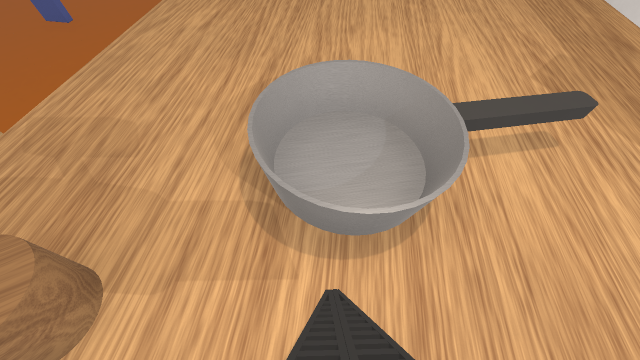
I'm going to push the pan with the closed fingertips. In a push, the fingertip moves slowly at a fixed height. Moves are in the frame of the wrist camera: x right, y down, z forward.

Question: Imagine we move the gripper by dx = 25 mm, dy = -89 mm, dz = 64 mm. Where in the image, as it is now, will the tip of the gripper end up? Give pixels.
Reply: (361, 138)

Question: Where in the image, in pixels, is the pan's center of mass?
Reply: (360, 148)

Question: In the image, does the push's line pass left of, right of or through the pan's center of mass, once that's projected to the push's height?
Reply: Through it

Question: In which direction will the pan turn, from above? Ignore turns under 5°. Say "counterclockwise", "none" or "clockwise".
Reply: none

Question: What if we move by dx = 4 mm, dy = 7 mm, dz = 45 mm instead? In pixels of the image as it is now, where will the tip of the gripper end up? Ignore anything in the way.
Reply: (335, 275)

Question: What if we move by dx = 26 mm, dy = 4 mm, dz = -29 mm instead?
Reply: (402, 338)

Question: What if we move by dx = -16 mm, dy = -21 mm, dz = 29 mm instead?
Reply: (303, 239)
